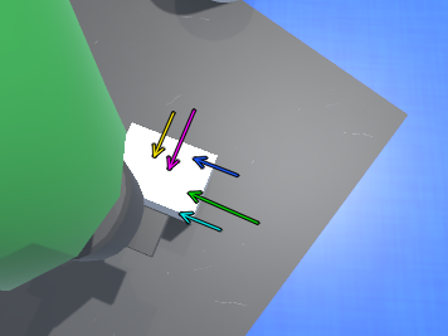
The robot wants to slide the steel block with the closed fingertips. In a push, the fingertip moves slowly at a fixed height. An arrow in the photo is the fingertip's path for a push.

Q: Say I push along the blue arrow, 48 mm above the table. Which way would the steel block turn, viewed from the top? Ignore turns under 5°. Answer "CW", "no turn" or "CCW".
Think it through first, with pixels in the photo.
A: The push goes from (237, 175) to (194, 158).
In the photo, it goes mostly left.
The center of mass is at (163, 176). Projected to the push's height, it's at (161, 170).
The push's line passes above the center of mass.
Pushing left, above the center of mass, turns it counterclockwise.
Answer: CCW
